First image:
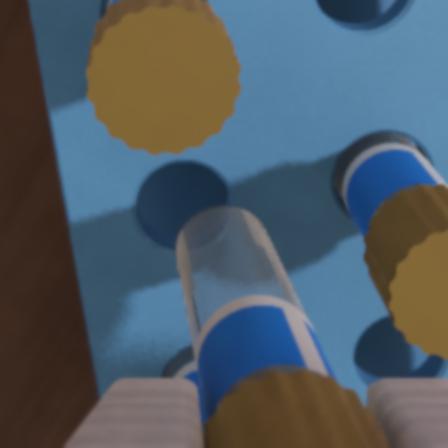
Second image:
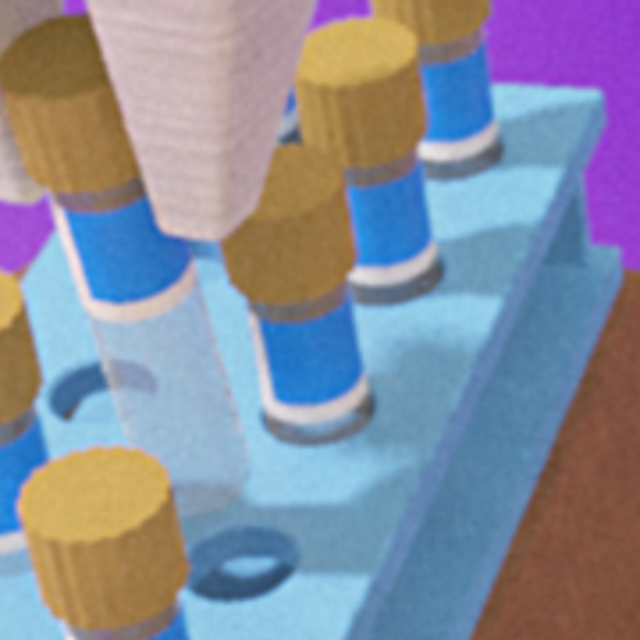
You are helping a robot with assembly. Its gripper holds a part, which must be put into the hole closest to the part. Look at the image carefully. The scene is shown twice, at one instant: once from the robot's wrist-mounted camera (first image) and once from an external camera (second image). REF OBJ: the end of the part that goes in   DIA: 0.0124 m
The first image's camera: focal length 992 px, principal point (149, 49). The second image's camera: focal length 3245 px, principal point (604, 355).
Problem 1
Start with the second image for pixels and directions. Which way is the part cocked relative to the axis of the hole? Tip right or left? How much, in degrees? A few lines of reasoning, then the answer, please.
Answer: Tip at (199, 481)
50 mm back along its center line: (90, 126)
If it were straight, that would be at (119, 107)
The difference has a component of 31.4 px left
At about 9.85 px/mm, that's 31.4 / 9.85 = 3.2 mm
Its back end leans asin(3.2 / 50) = 4° that way, so its tip points right
Final answer: 4° right
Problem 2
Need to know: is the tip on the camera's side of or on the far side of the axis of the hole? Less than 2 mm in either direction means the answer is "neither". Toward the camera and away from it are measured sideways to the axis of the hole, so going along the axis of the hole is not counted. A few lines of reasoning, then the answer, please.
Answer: The second image: tip at (199, 481), hole at (239, 560)
The first image: tip at (222, 249), hole at (183, 208)
Let g be the gap along the axis, d the offset away from the second image's camera, and s the offset to the right in the second image
s ≈ -2.6 mm
In the second image it looks 9.6 mm out along the axis: 0.77 g + 0.64 d = 9.6
In the first image it looks 5.9 mm out along the axis: 0.39 g + 0.81 d + 0.43 s = 5.9
Solving: g = 8.8 mm, d = 4.4 mm
Final answer: Far side
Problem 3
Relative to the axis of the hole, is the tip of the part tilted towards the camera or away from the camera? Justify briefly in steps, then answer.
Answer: If it were straight, the part would be seen about 52° from end-on
It's seen about 49° from end-on
Its back end leans 52 - 49 = 3° towards the camera, so its tip points away from the camera
Final answer: Away
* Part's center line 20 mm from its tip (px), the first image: (244, 315)
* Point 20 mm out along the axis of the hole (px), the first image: (193, 275)
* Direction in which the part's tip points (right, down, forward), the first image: [-0.05, -0.17, 0.99]
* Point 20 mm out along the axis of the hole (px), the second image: (210, 422)
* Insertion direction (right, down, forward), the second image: [0.09, 0.79, 0.60]
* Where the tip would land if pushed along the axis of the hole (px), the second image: (212, 542)
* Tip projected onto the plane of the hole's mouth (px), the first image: (216, 220)
